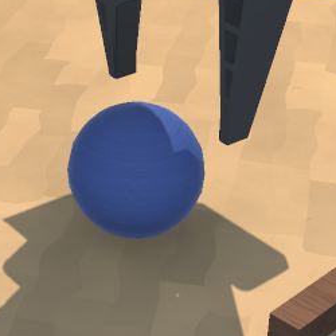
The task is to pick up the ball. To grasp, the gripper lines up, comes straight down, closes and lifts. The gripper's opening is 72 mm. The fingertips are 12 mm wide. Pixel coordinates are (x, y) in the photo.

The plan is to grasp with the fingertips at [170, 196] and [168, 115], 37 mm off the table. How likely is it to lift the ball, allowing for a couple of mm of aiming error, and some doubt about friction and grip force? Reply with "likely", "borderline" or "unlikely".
likely
